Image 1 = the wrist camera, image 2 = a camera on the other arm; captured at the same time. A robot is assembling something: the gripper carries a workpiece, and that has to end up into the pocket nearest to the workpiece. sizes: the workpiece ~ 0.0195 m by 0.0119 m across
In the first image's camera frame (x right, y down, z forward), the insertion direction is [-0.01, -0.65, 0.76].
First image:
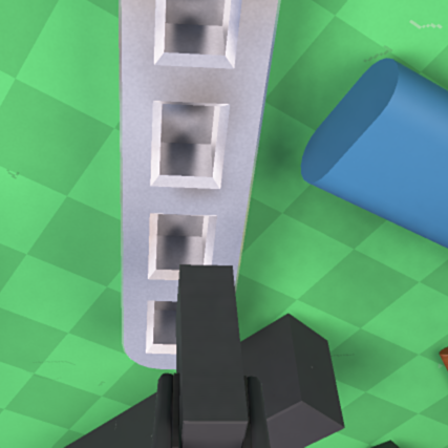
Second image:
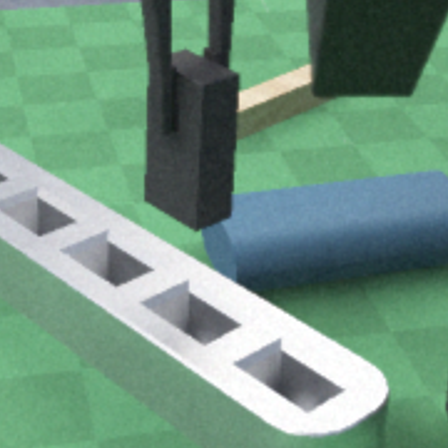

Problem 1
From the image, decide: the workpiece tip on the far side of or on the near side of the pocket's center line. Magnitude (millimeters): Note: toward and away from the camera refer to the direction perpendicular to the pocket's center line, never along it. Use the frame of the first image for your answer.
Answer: 9 mm to the near side
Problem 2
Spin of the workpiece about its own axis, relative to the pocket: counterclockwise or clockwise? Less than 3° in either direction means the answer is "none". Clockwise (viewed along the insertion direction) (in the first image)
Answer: none
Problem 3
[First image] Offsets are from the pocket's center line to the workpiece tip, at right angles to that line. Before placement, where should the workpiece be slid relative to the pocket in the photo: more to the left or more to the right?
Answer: It should be slid more to the left.
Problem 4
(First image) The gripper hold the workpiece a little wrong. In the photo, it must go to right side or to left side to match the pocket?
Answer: Left side
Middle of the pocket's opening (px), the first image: [181, 248]
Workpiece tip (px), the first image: [203, 292]
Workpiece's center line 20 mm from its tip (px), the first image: [207, 365]
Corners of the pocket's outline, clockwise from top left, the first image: [157, 219], [208, 221], [203, 276], [155, 274]
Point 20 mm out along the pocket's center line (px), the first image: [181, 306]
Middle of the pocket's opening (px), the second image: [196, 310]
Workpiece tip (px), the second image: [187, 210]
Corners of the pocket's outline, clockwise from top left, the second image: [149, 303], [188, 284], [244, 319], [205, 339]
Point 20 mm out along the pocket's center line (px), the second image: [197, 241]
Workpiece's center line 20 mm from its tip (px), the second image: [190, 137]
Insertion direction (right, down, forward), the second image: [-0.02, 0.92, 0.40]
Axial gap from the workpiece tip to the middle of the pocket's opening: 23 mm
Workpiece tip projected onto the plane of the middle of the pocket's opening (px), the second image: [186, 289]
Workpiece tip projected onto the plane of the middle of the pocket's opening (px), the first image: [201, 224]
